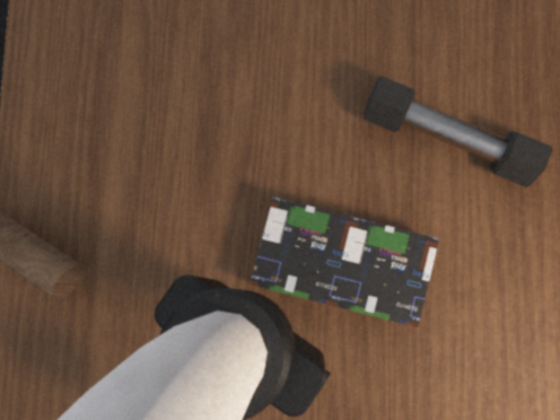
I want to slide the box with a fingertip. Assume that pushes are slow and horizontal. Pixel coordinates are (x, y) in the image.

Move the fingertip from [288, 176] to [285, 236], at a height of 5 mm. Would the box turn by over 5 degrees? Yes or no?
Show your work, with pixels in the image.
In the image, it goes mostly down.
The center of mass is at [343, 263].
The push's line passes left of the center of mass.
Pushing down, left of the center of mass, turns it counterclockwise.
Answer: Yes
